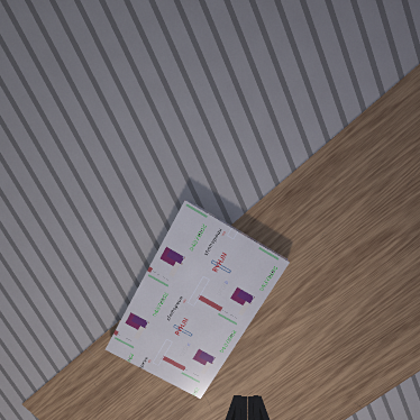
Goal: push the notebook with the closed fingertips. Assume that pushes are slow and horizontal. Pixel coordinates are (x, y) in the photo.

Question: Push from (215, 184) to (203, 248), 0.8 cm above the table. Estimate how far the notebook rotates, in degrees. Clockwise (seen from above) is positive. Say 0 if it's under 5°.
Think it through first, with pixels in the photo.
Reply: In the photo, it goes mostly down.
The center of mass is at (194, 305).
The push's line passes through the center of mass.
Pushing down, through the center of mass, slides it with almost no turn.
Answer: 0
